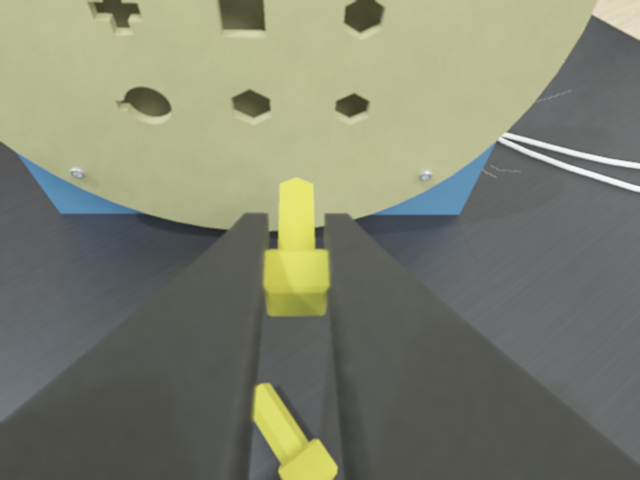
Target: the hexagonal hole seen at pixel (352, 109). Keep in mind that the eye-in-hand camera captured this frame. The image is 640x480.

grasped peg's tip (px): [296, 189]
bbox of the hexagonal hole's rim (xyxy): [334, 93, 370, 123]
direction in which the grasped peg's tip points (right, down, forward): [-0.03, -0.83, 0.56]
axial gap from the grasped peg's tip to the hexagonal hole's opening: 24 mm
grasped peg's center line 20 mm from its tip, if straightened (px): [296, 254]
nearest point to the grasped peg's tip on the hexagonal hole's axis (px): [358, 172]
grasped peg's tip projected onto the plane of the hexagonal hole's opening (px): [296, 126]

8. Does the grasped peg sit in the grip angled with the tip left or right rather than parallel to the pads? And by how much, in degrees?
0°

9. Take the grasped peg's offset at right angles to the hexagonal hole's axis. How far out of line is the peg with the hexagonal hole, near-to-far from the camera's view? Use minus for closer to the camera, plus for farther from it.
+5 mm

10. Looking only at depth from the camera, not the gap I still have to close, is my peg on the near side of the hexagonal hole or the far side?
It's on the far side.

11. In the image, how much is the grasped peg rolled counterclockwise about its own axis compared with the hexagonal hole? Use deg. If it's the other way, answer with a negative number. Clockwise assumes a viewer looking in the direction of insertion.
0
